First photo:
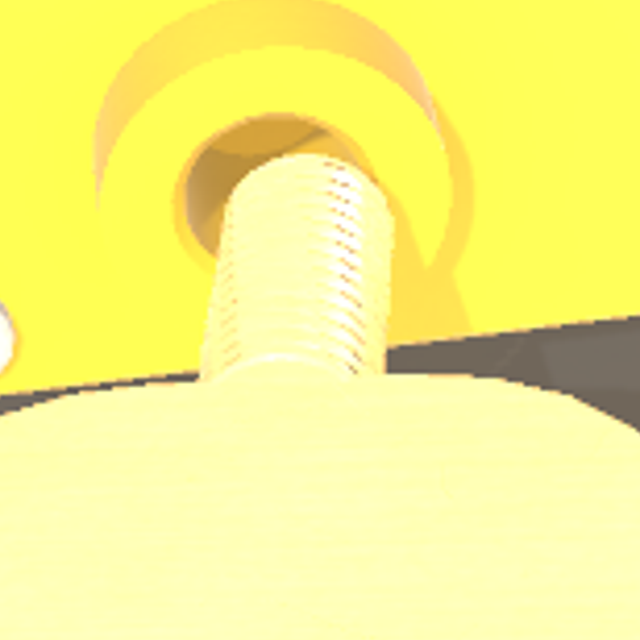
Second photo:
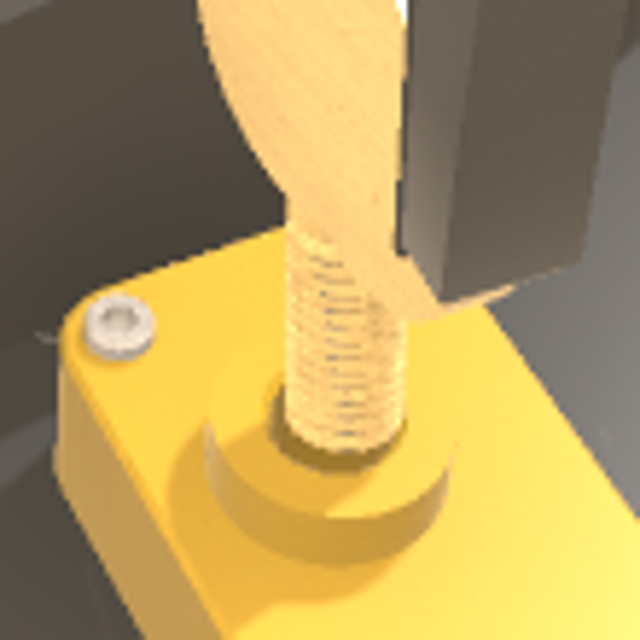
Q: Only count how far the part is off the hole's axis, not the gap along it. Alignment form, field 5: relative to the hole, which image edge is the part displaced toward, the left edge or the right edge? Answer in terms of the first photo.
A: Right edge

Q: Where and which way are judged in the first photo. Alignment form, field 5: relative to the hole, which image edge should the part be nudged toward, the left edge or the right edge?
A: Left edge

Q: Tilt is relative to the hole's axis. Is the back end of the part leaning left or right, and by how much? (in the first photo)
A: Left, 8.9°

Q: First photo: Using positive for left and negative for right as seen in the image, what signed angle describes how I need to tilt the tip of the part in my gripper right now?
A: 8.9°

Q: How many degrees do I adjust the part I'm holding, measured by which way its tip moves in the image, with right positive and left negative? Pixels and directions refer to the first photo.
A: -8.9°
